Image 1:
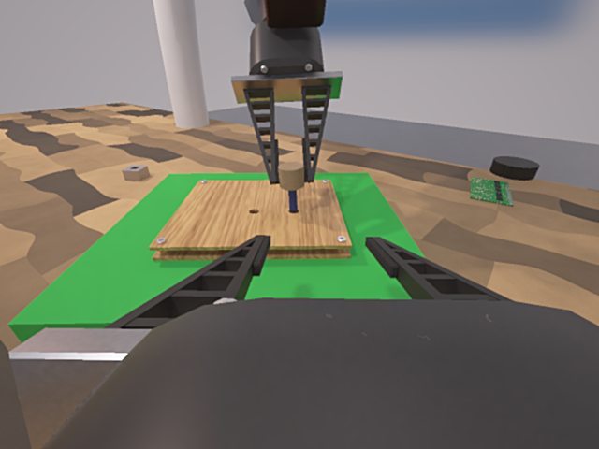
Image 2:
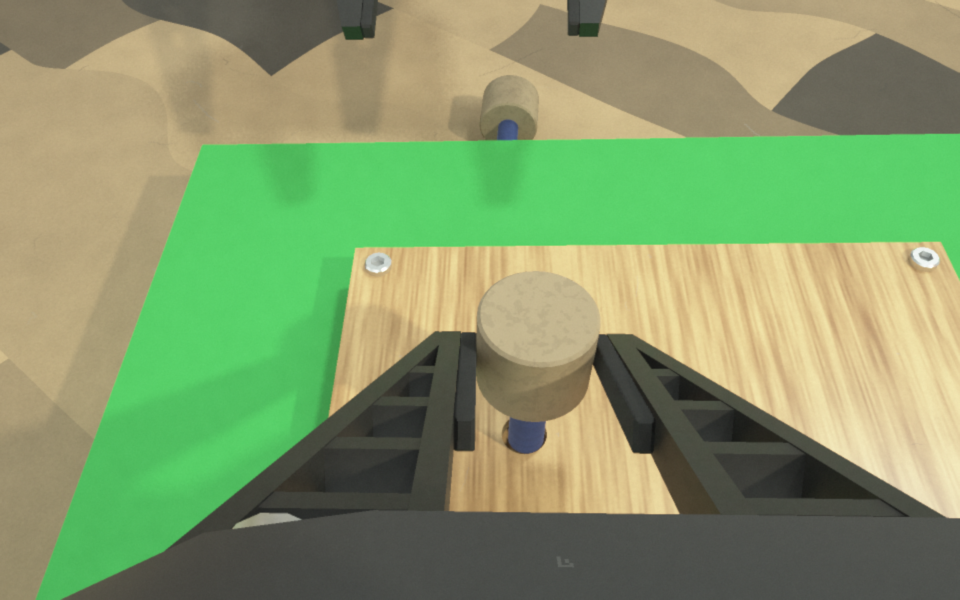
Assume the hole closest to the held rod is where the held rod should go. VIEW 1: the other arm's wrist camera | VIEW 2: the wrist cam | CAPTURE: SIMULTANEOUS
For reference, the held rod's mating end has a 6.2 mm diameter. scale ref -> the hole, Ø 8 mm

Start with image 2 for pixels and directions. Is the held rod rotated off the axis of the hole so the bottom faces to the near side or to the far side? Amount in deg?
1 deg to the near side
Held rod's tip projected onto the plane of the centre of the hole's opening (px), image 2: (525, 440)
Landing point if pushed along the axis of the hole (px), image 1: (293, 210)
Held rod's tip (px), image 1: (293, 210)
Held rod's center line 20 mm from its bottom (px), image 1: (292, 185)
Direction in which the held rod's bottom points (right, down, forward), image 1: [0.04, 0.86, 0.51]
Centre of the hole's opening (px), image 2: (524, 434)
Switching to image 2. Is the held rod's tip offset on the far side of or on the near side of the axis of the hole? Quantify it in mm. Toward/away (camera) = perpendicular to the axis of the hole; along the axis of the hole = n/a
1.3 mm to the near side
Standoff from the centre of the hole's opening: 0.3 mm
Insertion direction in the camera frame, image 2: [0.03, 0.64, 0.77]
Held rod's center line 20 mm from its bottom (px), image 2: (532, 373)
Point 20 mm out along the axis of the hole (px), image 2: (525, 368)
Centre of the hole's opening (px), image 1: (293, 211)
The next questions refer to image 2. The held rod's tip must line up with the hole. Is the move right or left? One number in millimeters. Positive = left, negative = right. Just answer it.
0.3
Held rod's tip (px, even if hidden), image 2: (525, 439)
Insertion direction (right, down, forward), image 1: [0.00, 0.86, 0.51]
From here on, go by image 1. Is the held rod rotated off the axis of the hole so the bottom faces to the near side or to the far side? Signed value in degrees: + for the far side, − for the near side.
0
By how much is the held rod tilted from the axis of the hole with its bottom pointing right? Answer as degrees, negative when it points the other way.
3
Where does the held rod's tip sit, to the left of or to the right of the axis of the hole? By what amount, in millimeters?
0.2 mm left
